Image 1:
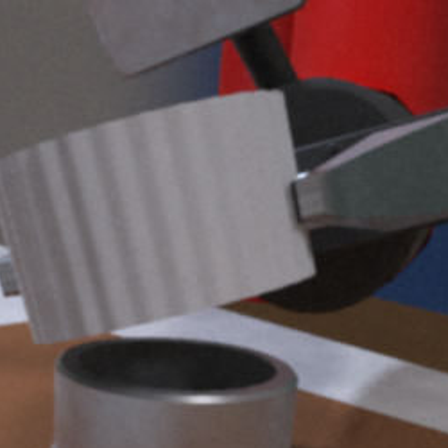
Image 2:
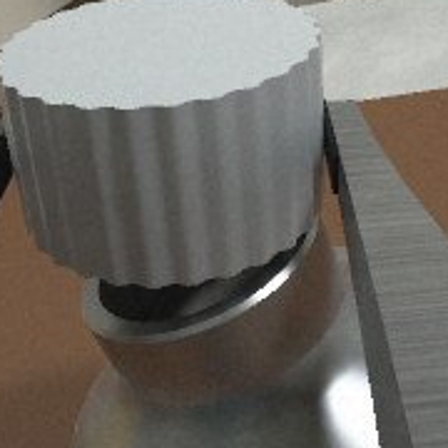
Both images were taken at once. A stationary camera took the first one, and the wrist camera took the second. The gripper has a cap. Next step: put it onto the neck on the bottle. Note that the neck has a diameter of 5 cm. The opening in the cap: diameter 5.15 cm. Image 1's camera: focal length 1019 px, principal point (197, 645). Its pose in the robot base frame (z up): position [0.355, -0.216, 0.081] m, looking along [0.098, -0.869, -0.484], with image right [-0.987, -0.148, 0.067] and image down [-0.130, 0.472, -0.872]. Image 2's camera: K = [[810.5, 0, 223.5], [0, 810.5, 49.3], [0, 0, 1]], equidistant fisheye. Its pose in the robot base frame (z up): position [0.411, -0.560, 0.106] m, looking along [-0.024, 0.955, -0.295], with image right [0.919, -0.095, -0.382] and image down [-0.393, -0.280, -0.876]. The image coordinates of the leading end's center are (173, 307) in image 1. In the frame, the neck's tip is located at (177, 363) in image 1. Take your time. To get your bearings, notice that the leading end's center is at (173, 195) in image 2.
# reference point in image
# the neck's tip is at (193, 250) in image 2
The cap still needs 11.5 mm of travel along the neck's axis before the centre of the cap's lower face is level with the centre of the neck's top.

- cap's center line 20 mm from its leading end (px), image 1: (148, 200)
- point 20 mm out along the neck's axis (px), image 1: (183, 260)
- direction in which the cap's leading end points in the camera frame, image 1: [0.23, 0.90, 0.36]
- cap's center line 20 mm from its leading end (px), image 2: (162, 99)
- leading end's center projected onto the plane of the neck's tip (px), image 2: (197, 243)
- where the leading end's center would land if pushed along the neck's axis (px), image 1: (170, 365)
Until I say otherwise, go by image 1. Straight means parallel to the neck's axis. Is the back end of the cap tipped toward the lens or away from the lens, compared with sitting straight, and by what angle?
Away from the lens, 7.3°
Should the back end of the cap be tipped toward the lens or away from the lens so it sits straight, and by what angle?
Toward the lens, 7.3°
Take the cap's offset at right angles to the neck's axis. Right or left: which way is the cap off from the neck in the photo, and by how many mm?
Left, 1.4 mm
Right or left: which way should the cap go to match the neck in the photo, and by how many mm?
Right, 1.4 mm
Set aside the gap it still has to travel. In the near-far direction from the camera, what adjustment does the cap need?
Move it farther from the camera.
